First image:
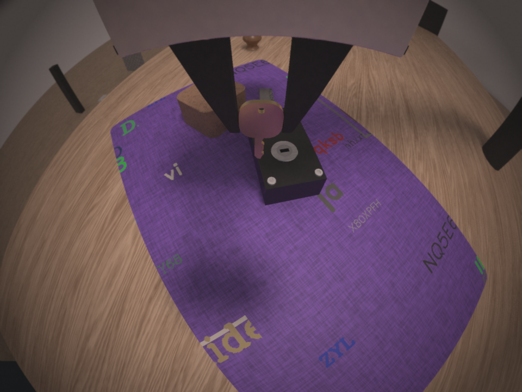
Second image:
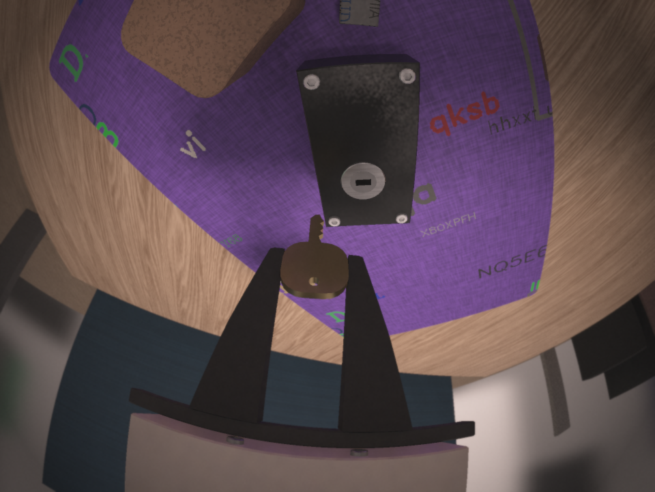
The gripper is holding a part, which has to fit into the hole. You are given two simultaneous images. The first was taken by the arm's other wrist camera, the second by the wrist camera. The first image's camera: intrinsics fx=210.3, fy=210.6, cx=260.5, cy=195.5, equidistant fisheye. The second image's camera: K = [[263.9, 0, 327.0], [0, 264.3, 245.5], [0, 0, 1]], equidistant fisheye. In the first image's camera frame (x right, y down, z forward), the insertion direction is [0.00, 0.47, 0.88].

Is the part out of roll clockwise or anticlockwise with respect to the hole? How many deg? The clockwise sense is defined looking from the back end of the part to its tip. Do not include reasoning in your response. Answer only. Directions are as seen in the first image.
12° clockwise
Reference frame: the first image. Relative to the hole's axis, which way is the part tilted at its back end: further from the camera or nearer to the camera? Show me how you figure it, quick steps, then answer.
If it were straight, the part would be seen about 38° from end-on
It's seen about 43° from end-on
Its back end leans 43 - 38 = 5° further from the camera, so its tip points nearer to the camera
Final answer: further
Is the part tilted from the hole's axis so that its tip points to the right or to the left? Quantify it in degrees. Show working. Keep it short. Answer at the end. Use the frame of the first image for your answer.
Tip at [259, 157]
30 mm back along its center line: [260, 123]
If it were straight, that would be at [258, 126]
The difference has a component of 1.8 px to the right
At about 1.67 px/mm, that's 1.8 / 1.67 = 1.1 mm
Its back end leans asin(1.1 / 30) = 2° that way, so its tip points to the left
Final answer: 2° left
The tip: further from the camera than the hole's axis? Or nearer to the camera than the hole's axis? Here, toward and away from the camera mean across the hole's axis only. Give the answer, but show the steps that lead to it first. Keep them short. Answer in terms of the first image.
The first image: tip at [259, 157], hole at [284, 150]
The second image: tip at [317, 216], hole at [363, 182]
Let g be the gap along the axis, d the offset away from the first image's camera, and s the offset to the right in the first image
s ≈ -18.7 mm
In the first image it looks -7.2 mm out along the axis: 0.65 g + 0.75 d + 0.06 s = -7.2
In the second image it looks 14.7 mm out along the axis: 0.58 g - 0.78 d + 0.26 s = 14.7
Solving: g = 10.5 mm, d = -17.2 mm
Final answer: nearer
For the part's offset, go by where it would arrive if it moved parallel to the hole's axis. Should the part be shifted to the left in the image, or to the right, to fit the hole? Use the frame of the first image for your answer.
It should be shifted to the right.
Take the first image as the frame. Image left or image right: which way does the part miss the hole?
Image left
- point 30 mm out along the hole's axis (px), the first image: [288, 122]
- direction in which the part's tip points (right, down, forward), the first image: [-0.04, 0.54, 0.84]
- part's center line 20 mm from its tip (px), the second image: [316, 245]
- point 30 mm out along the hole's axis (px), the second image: [366, 226]
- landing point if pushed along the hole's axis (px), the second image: [319, 202]
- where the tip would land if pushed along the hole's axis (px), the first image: [259, 166]
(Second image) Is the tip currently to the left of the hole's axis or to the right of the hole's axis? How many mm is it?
21.4 mm left
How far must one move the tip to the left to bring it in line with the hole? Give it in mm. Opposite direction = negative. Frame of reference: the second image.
-21.4
